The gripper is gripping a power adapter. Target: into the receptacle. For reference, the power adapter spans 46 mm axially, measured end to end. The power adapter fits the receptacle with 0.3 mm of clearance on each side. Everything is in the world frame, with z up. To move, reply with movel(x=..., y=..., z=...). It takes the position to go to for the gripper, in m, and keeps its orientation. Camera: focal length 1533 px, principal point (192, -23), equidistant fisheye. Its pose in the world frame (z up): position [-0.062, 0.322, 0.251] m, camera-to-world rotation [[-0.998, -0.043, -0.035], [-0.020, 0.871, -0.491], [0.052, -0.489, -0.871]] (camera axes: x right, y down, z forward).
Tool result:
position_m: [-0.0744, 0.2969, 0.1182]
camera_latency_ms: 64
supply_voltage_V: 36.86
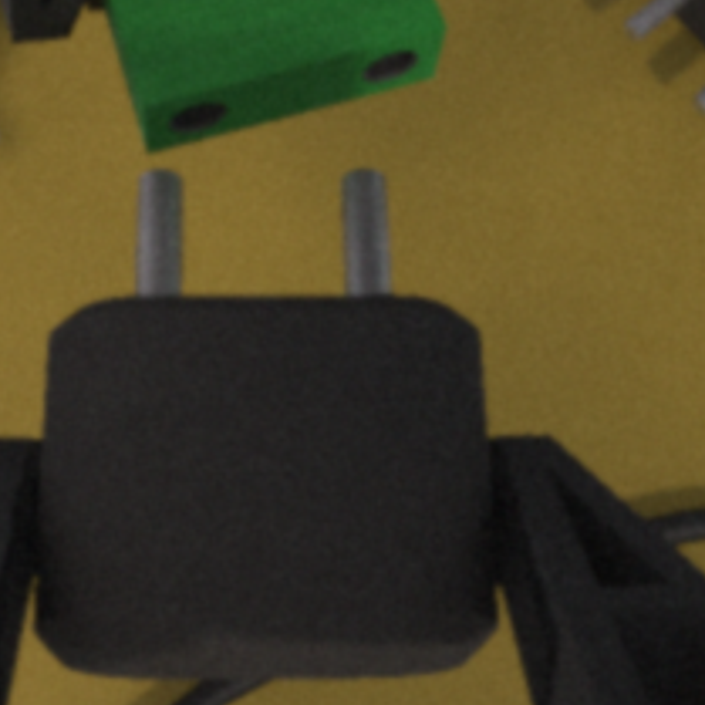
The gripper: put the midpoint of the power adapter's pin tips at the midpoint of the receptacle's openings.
movel(x=-0.0771, y=0.2900, z=0.1224)
